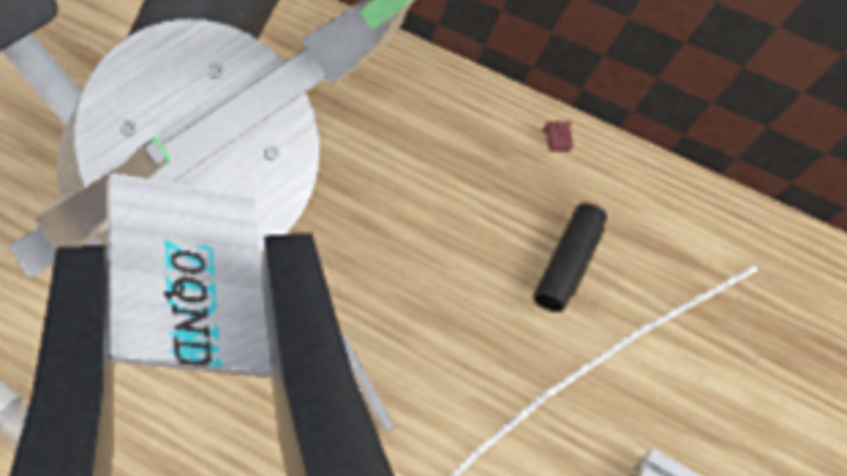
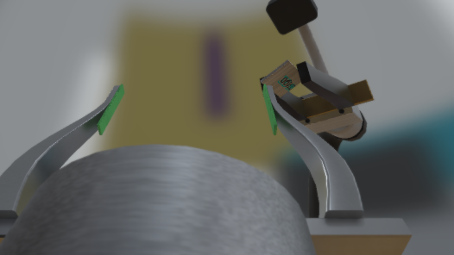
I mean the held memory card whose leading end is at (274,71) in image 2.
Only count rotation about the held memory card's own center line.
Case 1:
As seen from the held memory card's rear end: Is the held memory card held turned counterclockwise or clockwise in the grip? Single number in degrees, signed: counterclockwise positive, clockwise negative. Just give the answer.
-20

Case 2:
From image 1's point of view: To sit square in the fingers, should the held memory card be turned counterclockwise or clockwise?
Counterclockwise

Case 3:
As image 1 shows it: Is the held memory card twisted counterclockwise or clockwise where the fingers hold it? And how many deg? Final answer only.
20° clockwise

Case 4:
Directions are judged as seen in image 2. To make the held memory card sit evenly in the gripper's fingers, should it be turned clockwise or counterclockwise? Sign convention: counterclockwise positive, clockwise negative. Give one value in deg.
-20
